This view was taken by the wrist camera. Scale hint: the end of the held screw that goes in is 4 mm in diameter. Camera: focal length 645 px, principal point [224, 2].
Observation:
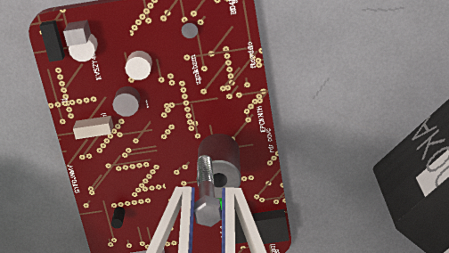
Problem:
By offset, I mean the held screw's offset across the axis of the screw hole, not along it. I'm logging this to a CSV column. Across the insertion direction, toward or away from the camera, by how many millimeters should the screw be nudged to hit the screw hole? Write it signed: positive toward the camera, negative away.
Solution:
-6.8
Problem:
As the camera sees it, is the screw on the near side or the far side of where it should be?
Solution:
the near side
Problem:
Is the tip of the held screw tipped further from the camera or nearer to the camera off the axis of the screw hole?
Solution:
Nearer
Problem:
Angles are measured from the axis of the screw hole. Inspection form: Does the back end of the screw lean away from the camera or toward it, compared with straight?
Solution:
The back end leans 2° away from the camera.
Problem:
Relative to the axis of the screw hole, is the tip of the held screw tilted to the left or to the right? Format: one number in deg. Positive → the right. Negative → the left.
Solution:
-3
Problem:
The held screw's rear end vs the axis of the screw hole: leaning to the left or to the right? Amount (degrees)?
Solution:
3 deg right
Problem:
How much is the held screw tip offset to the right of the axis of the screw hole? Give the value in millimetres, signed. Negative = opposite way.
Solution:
-3.9
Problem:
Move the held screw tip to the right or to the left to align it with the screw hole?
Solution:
Right
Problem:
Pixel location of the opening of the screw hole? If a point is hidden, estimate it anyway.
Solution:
[218, 180]
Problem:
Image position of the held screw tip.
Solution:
[204, 160]
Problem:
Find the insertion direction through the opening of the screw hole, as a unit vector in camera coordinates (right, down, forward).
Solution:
[-0.01, -0.33, 0.94]
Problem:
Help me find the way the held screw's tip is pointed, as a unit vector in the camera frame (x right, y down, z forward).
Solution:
[-0.07, -0.36, 0.93]
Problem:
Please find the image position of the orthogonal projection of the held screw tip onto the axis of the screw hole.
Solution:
[218, 183]
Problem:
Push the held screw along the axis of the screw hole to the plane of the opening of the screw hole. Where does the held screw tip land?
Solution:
[204, 158]
